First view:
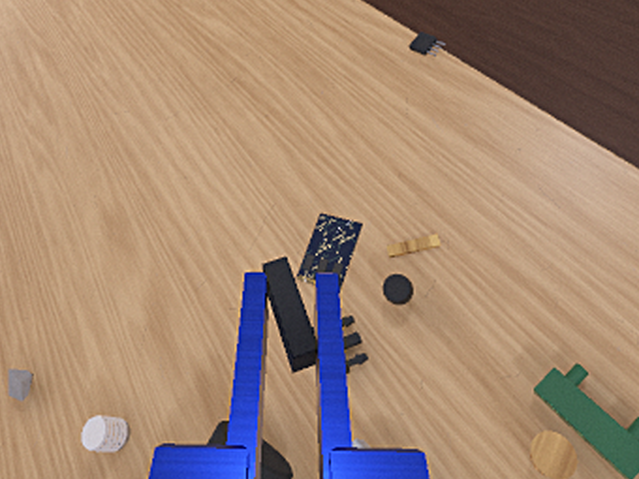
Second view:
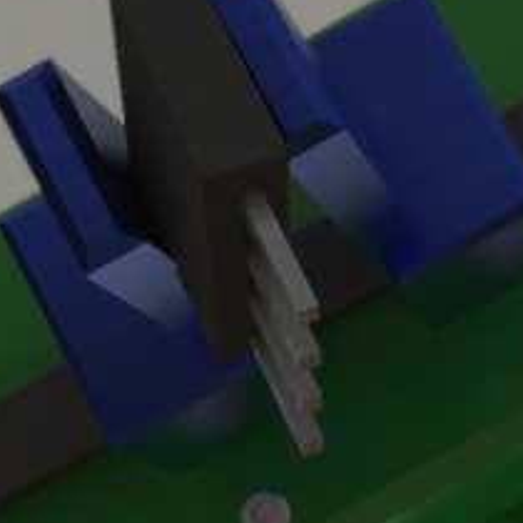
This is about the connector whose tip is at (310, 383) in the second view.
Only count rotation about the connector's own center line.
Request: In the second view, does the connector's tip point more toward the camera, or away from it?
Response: toward
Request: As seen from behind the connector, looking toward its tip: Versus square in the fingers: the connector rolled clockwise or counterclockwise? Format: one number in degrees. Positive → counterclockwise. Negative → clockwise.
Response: +20
